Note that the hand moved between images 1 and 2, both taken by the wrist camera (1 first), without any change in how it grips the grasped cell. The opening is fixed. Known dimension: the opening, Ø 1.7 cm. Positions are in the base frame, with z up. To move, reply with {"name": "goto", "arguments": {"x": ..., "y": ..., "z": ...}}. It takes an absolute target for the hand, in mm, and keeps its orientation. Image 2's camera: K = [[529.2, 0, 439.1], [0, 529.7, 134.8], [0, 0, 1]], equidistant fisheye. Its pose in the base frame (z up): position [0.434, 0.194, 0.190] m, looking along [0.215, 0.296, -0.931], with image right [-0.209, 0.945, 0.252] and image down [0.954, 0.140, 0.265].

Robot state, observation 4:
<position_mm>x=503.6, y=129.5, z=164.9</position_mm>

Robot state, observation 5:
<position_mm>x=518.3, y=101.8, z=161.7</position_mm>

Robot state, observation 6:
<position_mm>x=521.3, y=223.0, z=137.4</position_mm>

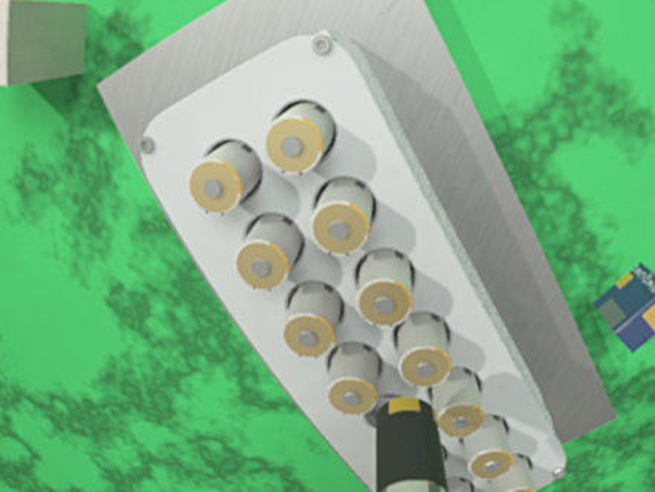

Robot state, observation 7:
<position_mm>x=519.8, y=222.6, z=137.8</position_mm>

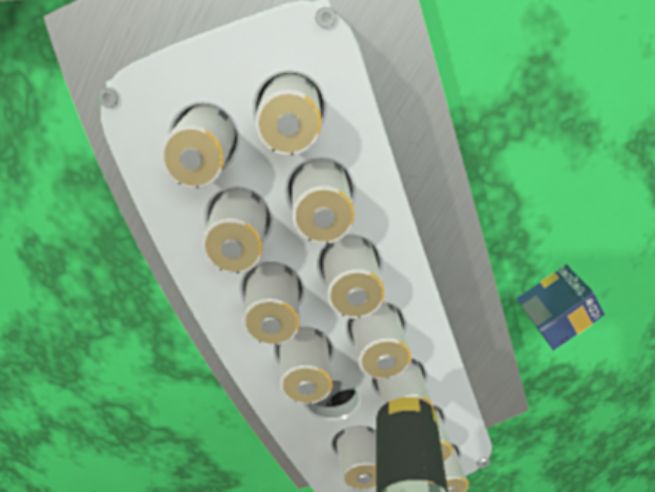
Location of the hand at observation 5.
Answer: x=518.3, y=101.8, z=161.7
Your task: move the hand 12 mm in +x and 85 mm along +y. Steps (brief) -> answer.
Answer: Now at x=519.8, y=222.6, z=137.8
Move by x=12.0, y=85.0, z=0.0
x: 519.8 + 12.0 = 531.8
y: 222.6 + 85.0 = 307.6
z: 137.8 + 0.0 = 137.8
Final answer: {"name": "goto", "arguments": {"x": 531.8, "y": 307.6, "z": 137.8}}
